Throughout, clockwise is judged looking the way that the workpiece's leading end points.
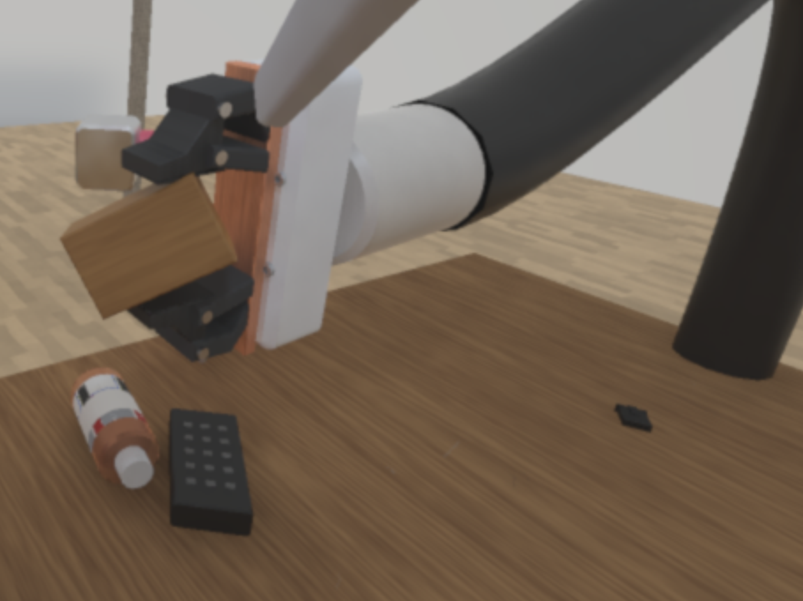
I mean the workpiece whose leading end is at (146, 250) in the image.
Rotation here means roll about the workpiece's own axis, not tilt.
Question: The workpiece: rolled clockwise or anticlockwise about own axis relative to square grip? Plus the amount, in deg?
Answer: 30.1° clockwise
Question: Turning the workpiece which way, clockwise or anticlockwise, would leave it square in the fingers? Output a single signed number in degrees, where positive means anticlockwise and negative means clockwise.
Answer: 30.1
